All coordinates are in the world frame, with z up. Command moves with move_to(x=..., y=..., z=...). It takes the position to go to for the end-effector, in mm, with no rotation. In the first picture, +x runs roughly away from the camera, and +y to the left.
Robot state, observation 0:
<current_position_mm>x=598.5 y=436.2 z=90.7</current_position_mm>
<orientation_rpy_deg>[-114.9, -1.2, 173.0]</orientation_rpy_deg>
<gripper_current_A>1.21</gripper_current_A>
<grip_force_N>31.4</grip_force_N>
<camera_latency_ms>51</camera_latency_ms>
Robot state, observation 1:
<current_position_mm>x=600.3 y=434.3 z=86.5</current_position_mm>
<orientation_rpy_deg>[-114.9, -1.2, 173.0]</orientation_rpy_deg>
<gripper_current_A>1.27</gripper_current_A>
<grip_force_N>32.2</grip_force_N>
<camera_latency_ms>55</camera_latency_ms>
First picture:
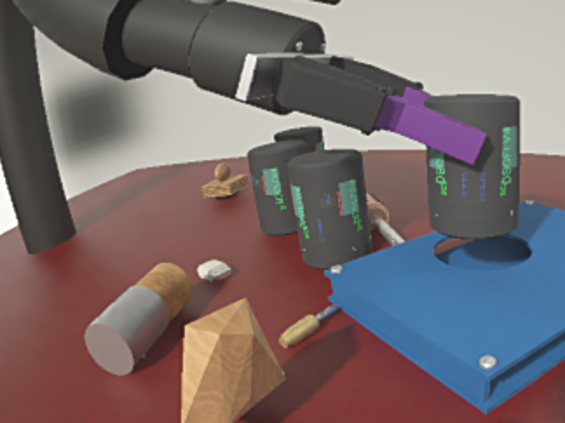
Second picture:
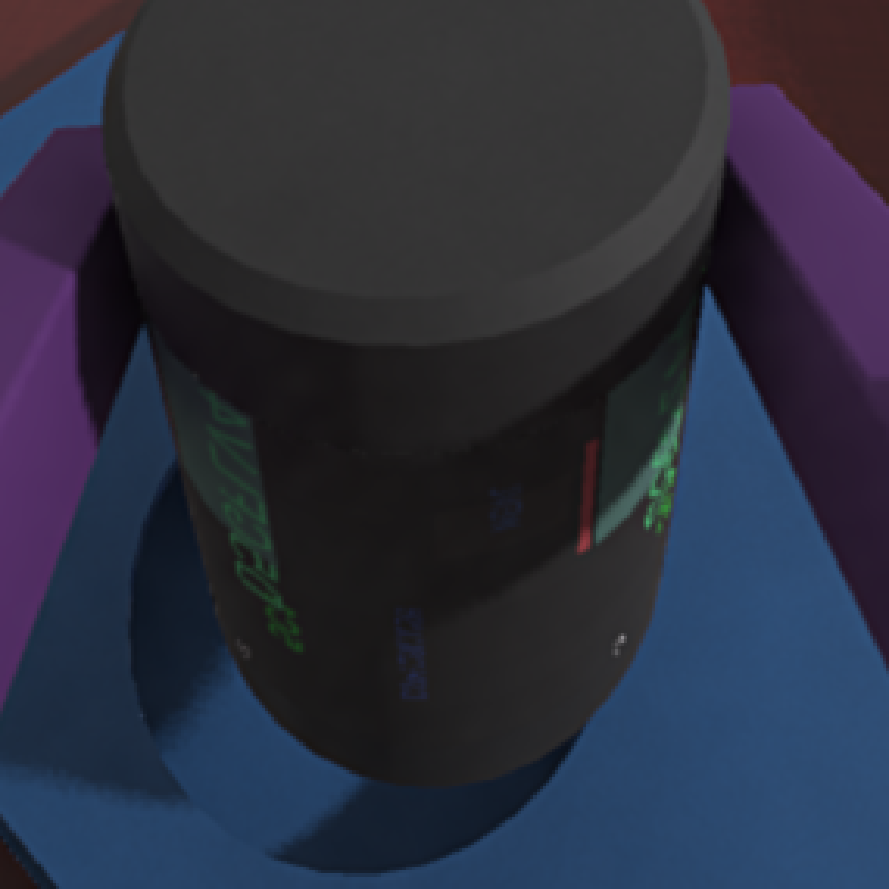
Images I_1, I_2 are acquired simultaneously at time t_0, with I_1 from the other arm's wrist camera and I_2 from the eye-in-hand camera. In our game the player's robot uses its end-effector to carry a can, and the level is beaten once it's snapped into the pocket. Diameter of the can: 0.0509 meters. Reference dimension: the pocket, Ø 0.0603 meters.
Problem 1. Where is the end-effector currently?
x=600.3 y=434.3 z=86.5
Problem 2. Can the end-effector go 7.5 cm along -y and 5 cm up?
move_to(x=600.3, y=359.3, z=136.5)
